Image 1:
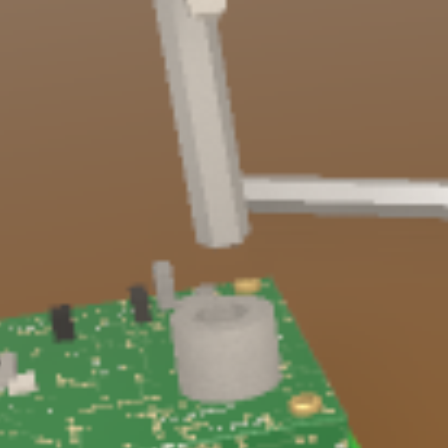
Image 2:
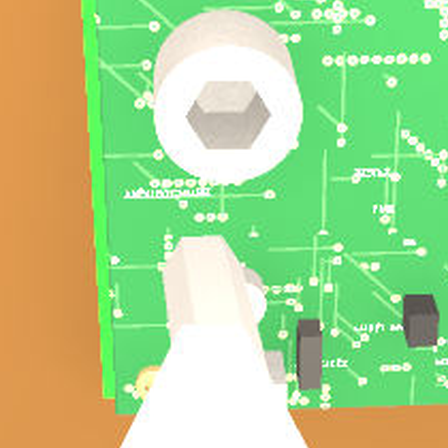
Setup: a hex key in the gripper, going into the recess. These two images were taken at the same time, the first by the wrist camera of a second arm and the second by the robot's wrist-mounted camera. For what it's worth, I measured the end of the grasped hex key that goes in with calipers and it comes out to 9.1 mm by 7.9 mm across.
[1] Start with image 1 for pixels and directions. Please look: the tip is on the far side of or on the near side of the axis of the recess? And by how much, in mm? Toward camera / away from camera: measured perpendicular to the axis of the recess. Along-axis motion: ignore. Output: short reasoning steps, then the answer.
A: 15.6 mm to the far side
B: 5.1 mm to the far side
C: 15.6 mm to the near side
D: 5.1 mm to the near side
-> Image 1: tip at [224, 239], recess at [221, 313]
Image 2: tip at [201, 266], recess at [228, 115]
Let g be the gap along the axis, d the offset away from image 1's camera, and s the offset to the right in image 1
s ≈ 2.0 mm
In image 1 it looks 12.2 mm out along the axis: 0.94 g + 0.34 d = 12.2
In image 2 it looks 16.6 mm out along the axis: 0.4 g + 0.9 d - 0.19 s = 16.6
Solving: g = 7.3 mm, d = 15.6 mm
Answer: A
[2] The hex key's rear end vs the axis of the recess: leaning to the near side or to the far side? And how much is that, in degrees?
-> Near side, 6°
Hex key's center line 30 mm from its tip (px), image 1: [195, 66]
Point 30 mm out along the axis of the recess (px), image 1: [197, 130]
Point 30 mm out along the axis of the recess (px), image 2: [244, 241]
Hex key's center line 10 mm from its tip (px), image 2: [208, 303]
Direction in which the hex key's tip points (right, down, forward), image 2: [-0.08, -0.38, 0.92]
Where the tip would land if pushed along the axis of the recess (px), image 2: [199, 235]
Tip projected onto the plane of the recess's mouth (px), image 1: [229, 280]
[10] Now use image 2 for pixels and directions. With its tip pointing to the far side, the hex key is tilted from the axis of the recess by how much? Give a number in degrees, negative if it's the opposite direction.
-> 5
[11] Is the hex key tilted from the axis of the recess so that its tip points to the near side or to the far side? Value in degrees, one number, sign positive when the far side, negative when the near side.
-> 5
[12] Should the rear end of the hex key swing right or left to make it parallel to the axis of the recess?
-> Left
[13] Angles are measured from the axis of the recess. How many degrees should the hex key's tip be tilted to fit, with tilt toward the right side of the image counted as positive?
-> 3°
